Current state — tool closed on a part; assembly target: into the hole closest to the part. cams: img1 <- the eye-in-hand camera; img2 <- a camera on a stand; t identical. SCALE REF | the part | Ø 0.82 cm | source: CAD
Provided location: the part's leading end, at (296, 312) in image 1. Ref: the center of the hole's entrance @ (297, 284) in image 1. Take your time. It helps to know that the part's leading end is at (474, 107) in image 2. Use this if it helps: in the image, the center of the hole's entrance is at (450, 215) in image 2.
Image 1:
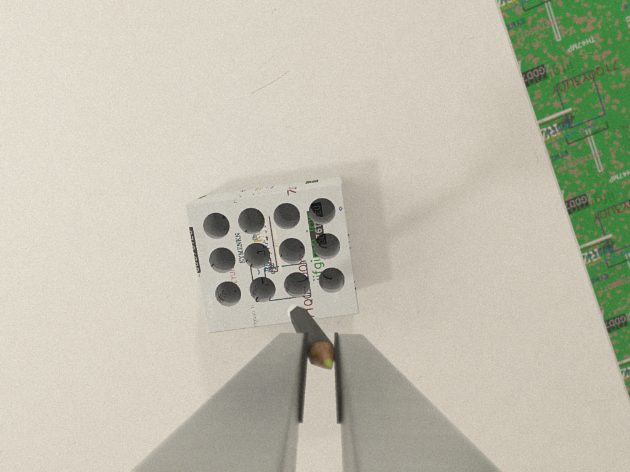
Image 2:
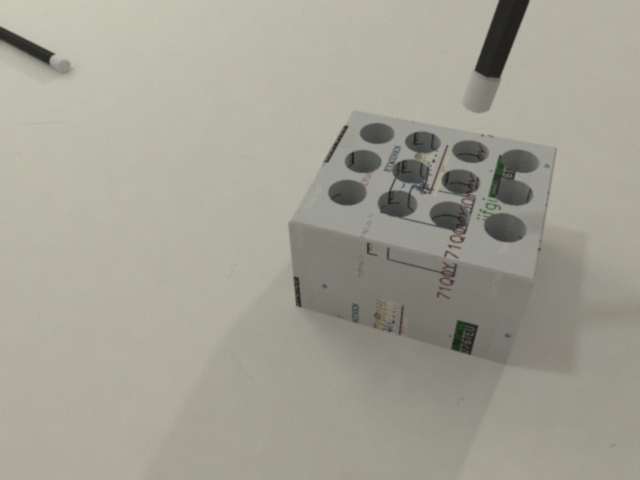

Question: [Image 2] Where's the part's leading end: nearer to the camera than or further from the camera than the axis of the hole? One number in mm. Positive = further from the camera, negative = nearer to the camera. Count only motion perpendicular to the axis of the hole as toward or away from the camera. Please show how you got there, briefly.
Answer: Image 2: leading end at (474, 107), hole at (450, 215)
Image 1: leading end at (296, 312), hole at (297, 284)
Let g be the gap along the axis, d the offset away from image 2's camera, and s the offset to the right in image 2
s ≈ 1.7 mm
In image 2 it looks 30.8 mm out along the axis: 0.73 g + 0.68 d = 30.8
In image 1 it looks 11.8 mm out along the axis: 0.26 g - 0.88 d - 0.39 s = 11.8
Solving: g = 43.4 mm, d = -1.3 mm
Answer: -1.3
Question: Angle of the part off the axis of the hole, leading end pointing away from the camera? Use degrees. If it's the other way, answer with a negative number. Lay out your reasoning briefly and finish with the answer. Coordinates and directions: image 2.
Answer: If it were straight, the part would be seen about 57° from end-on
It's seen about 66° from end-on
Its tail end leans 66 - 57 = 9° further from the camera, so its leading end points nearer to the camera
Answer: -9
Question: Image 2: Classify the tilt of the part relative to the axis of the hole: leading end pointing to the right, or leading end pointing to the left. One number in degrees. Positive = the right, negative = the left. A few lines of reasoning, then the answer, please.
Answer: Leading end at (474, 107)
20 mm back along its center line: (499, 39)
If it were straight, that would be at (486, 41)
The difference has a component of 12.9 px to the right
At about 3.98 px/mm, that's 12.9 / 3.98 = 3.2 mm
Its tail end leans asin(3.2 / 20) = 9° that way, so its leading end points to the left
Answer: -9
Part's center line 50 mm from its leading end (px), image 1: (307, 330)
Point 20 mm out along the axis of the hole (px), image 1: (295, 295)
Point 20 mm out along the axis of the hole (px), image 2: (458, 168)
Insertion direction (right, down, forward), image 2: [0.03, 0.69, 0.72]
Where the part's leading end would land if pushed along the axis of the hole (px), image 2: (454, 218)
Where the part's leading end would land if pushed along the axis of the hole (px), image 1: (300, 286)
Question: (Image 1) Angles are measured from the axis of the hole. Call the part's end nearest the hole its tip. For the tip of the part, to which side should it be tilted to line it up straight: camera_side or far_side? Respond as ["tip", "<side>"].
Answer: ["tip", "camera_side"]
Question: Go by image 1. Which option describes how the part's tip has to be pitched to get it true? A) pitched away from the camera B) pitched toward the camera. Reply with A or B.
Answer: B
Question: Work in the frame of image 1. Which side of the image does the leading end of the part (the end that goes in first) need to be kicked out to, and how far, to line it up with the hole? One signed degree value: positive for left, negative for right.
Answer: -5°
